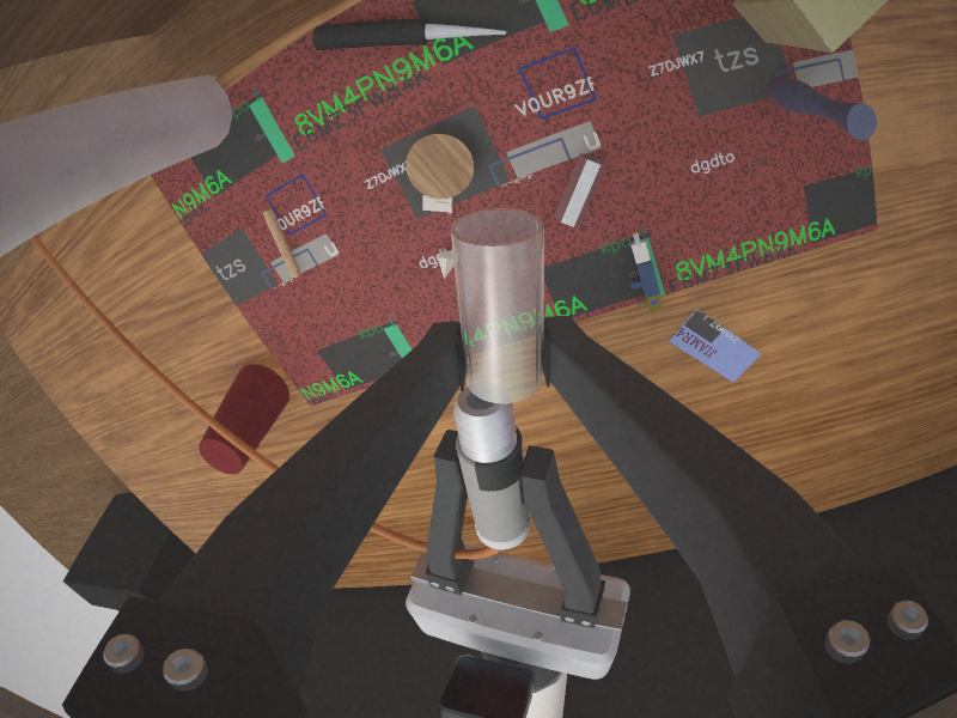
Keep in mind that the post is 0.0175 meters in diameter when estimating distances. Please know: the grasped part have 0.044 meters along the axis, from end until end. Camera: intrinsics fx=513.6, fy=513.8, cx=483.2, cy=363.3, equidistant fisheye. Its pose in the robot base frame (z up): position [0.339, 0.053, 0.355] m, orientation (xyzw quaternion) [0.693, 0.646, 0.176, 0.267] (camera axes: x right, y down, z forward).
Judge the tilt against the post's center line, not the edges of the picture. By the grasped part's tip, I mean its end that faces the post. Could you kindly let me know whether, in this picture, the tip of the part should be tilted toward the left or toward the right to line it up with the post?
The tip should be tilted toward the right.
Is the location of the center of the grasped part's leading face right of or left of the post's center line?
right
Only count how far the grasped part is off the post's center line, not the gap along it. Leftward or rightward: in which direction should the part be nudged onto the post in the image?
Leftward
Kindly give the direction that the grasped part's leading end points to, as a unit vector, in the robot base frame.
[1.00, -0.05, -0.05]
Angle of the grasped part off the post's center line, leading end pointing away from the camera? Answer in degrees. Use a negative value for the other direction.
-3
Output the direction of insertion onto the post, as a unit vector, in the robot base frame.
[0.99, 0.00, -0.10]
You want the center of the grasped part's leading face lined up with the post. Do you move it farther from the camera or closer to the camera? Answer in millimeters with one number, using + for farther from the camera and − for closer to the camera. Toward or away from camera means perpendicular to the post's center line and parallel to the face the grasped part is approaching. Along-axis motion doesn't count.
2
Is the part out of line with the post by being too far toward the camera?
Yes
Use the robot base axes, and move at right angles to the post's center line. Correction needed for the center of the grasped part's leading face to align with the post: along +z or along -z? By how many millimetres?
-z, 1 mm
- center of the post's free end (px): [481, 398]
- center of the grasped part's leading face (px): [504, 378]
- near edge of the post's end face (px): [483, 416]
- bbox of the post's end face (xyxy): [457, 381, 505, 416]
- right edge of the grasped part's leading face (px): [542, 374]
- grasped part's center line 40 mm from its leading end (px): [498, 240]
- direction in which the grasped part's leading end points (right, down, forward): [0.06, 0.77, 0.63]
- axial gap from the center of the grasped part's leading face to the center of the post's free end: 8 mm
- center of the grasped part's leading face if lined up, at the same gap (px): [477, 377]
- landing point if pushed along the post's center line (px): [507, 399]
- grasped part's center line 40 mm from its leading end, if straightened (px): [488, 245]
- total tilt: 4°
